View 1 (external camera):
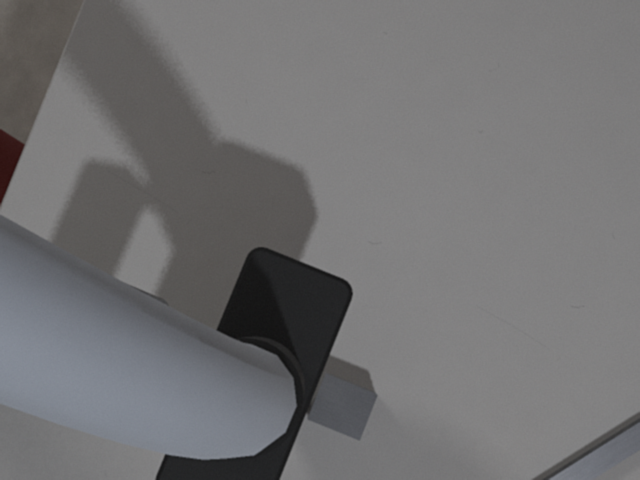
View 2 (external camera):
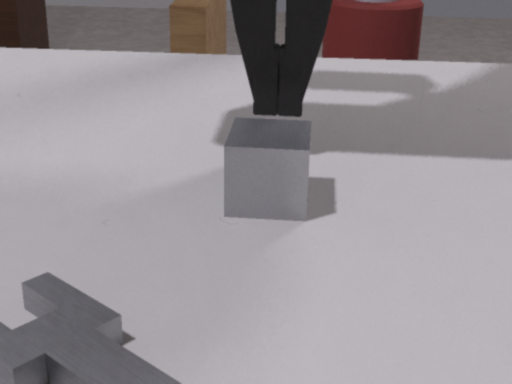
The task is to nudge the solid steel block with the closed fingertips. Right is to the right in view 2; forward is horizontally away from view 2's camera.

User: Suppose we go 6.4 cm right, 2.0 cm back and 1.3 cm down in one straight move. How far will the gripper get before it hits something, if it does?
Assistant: All the way
